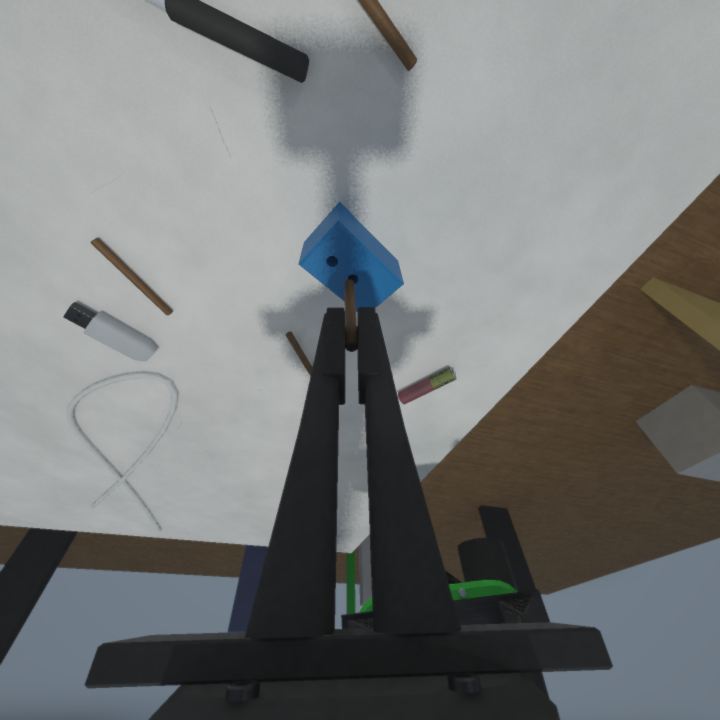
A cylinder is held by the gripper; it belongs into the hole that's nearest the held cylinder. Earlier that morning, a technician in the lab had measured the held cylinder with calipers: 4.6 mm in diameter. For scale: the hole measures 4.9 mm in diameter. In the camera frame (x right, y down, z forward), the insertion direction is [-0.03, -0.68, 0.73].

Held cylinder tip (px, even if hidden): x=349, y=283
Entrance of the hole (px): x=353, y=279
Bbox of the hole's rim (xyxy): [347, 274, 358, 284]
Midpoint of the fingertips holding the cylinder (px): x=351, y=325
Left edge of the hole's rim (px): x=347, y=279
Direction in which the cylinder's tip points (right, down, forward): [-0.04, -0.66, 0.75]
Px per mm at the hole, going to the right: 2.1
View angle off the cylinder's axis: 27.4 degrees
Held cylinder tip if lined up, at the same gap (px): x=353, y=280
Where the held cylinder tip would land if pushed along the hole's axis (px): x=349, y=282
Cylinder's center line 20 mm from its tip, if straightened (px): x=349, y=306

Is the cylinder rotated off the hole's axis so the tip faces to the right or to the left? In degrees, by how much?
1.0 degrees left

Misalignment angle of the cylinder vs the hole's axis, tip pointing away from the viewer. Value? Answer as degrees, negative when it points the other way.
1.8

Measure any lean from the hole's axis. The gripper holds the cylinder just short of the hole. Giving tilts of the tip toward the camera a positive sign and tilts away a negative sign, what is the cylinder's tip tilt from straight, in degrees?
-1.8°

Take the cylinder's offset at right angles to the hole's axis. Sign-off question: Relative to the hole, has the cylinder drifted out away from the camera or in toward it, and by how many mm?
Out away from the camera, 1 mm

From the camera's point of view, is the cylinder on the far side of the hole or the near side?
The far side
